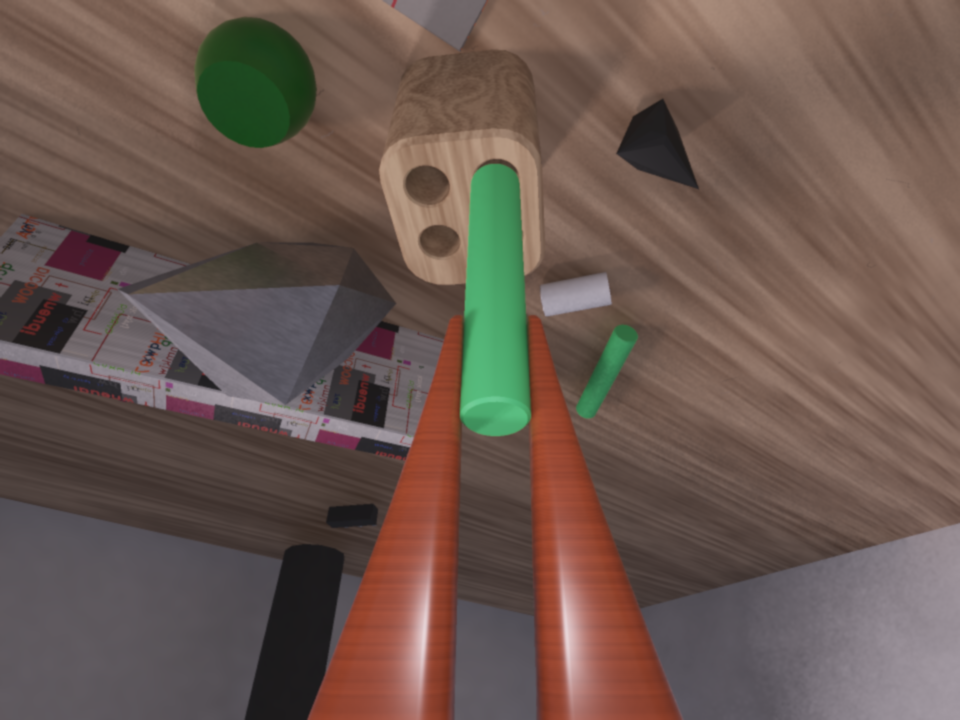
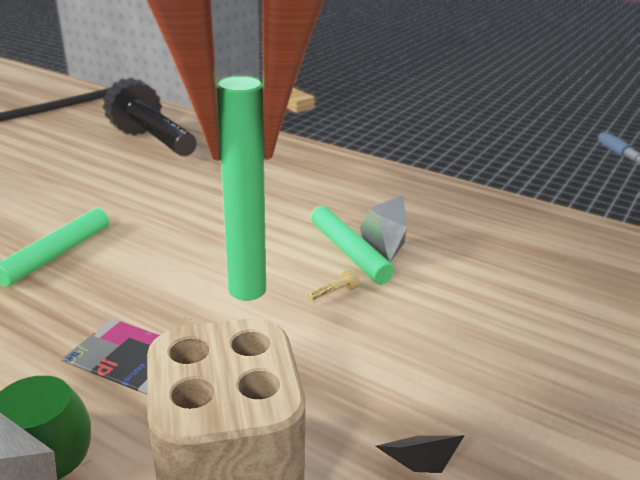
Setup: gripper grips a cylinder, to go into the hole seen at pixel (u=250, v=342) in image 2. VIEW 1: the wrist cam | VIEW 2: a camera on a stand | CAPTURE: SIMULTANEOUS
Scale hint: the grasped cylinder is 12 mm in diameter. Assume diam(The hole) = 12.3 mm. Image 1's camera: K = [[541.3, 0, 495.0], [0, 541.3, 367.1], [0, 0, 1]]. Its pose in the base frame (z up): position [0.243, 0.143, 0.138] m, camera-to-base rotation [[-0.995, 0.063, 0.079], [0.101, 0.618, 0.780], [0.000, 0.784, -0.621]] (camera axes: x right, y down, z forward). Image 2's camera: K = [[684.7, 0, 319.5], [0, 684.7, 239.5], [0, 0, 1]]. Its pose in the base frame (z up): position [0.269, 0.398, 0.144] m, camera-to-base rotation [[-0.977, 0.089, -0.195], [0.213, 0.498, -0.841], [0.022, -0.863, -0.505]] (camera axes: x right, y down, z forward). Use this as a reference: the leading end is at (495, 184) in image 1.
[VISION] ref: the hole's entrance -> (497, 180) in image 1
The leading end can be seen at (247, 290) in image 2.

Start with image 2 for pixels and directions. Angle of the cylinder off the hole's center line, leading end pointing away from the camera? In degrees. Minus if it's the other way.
1
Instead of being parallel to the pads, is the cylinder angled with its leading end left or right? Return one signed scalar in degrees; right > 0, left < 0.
0
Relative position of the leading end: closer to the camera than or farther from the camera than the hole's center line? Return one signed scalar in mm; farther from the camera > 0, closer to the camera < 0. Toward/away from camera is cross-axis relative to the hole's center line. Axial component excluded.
8.0
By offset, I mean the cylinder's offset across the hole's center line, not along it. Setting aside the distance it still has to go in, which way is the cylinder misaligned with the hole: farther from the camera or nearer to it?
Farther
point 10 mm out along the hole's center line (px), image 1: (497, 202)
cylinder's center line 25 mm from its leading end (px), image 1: (495, 252)
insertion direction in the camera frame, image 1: [0.00, -0.78, 0.62]
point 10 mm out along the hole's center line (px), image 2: (249, 316)
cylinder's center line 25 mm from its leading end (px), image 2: (244, 221)
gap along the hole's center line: 14.3 mm
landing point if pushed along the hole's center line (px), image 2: (248, 326)
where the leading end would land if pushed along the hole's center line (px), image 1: (495, 153)
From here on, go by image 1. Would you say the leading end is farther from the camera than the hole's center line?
no
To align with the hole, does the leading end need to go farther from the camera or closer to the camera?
farther
